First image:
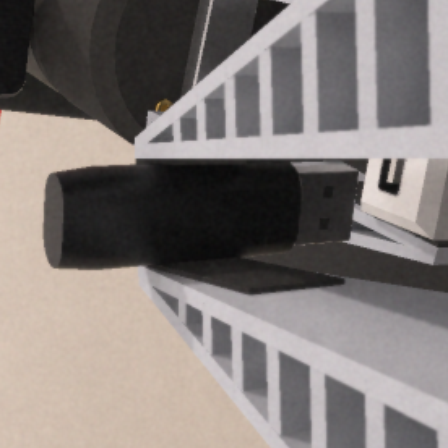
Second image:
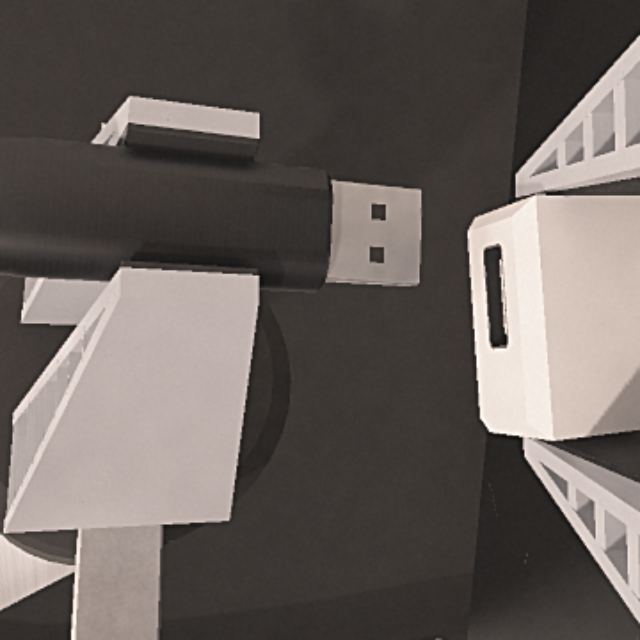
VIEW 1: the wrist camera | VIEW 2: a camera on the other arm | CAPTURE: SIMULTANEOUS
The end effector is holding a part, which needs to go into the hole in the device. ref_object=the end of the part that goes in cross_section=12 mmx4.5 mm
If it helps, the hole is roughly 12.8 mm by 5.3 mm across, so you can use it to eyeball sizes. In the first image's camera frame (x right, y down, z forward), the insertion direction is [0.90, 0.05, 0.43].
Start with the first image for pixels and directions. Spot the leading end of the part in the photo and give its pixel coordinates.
[347, 202]

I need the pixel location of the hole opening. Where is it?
[394, 155]

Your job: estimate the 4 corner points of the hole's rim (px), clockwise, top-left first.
[391, 116], [412, 121], [398, 196], [377, 188]

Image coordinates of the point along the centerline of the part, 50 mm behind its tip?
[53, 220]

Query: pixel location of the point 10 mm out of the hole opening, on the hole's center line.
[347, 152]

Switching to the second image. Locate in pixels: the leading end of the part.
[415, 238]

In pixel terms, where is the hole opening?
[495, 296]

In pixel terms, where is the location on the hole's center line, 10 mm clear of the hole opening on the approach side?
[423, 300]

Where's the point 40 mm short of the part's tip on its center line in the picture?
[66, 210]

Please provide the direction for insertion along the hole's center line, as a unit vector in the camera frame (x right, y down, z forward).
[0.89, -0.03, 0.45]

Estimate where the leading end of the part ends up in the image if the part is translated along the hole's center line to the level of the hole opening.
[485, 237]

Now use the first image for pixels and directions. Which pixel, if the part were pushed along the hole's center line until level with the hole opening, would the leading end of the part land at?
[393, 204]

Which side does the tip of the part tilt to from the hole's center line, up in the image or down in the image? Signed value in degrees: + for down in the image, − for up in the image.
-5

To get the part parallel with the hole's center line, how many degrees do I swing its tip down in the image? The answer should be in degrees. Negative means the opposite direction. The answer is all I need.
5

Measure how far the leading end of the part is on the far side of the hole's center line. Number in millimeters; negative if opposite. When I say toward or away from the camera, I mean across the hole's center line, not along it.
-0.5

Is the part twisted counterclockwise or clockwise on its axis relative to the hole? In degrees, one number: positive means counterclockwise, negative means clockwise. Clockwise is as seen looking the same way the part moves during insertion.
-2

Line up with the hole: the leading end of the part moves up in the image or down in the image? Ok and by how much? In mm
Up, 8.2 mm

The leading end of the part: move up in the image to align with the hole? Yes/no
Yes

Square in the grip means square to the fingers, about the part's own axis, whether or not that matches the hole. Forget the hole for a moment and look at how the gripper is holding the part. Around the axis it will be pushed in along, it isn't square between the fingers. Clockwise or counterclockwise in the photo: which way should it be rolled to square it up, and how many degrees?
counterclockwise, 14 degrees
